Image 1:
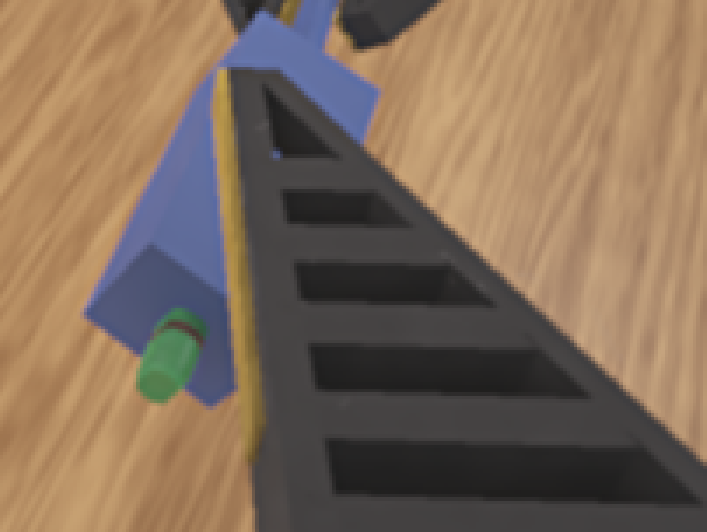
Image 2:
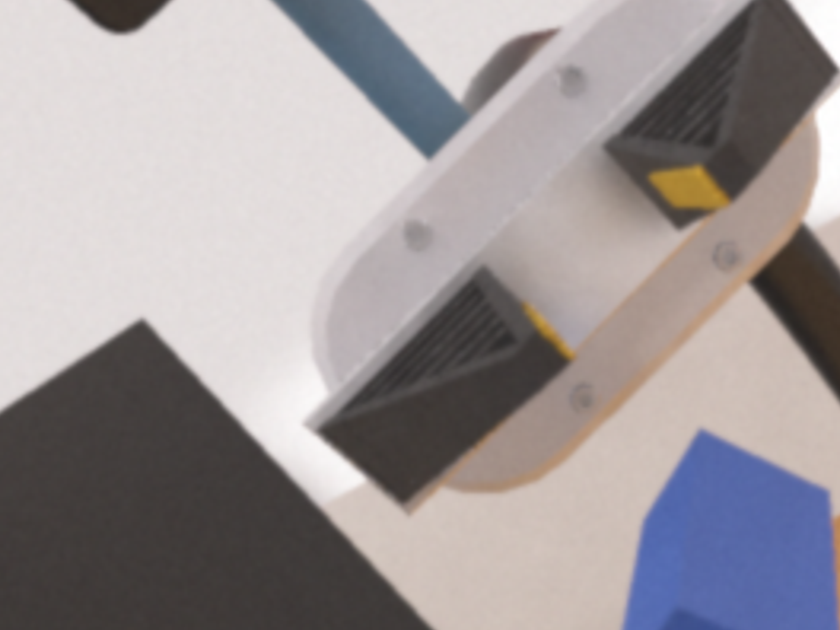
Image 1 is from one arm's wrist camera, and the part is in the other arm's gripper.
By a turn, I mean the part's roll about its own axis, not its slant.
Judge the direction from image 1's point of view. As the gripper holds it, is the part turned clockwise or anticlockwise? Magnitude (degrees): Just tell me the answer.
Anticlockwise, 27.0°
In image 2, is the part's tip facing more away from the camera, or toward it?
Away
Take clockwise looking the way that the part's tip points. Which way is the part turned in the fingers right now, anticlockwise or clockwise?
Clockwise
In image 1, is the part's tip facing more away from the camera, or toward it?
Toward
